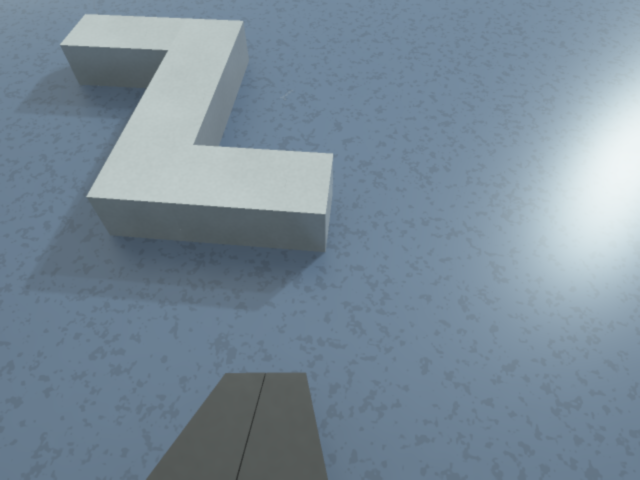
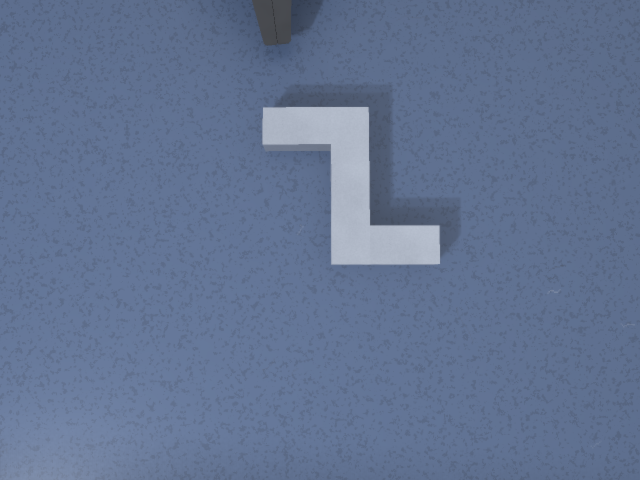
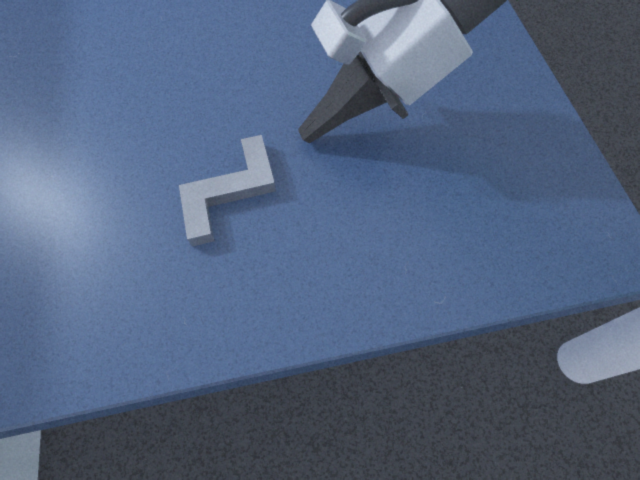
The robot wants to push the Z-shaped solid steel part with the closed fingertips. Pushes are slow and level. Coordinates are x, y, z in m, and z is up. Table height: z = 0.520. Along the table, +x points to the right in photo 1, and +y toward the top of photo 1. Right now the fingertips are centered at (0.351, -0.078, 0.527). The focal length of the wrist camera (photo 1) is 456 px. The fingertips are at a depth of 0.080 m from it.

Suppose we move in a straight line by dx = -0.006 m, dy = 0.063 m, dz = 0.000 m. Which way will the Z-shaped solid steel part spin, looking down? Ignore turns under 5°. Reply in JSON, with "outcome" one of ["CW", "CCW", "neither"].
{"outcome": "CCW"}
